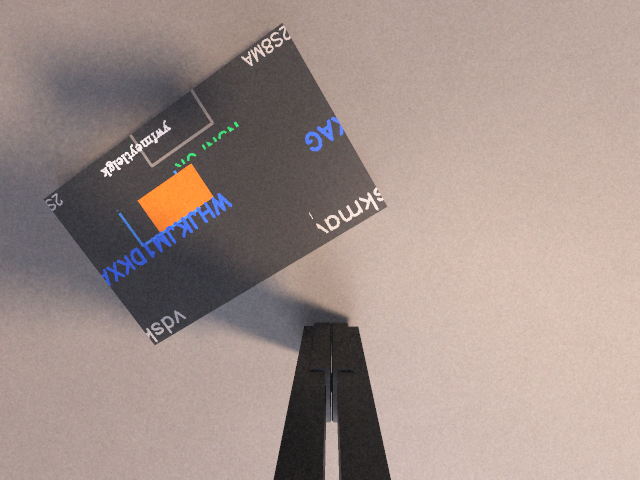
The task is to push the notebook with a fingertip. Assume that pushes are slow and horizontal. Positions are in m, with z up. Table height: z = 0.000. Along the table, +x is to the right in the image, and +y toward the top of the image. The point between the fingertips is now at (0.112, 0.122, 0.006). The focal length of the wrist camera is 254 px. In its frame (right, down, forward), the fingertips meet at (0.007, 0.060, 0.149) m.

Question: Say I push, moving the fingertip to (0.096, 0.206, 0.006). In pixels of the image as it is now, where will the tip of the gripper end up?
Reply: (301, 197)

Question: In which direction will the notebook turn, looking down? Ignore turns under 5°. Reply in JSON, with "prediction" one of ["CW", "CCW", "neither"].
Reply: {"prediction": "CCW"}

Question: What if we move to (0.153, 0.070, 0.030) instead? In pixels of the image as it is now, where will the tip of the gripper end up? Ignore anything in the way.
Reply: (409, 462)

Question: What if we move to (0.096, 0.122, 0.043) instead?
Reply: (296, 391)

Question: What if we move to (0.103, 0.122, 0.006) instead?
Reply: (316, 342)

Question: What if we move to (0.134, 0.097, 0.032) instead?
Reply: (375, 419)

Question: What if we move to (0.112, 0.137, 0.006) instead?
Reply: (331, 319)

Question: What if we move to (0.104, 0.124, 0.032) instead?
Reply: (315, 369)
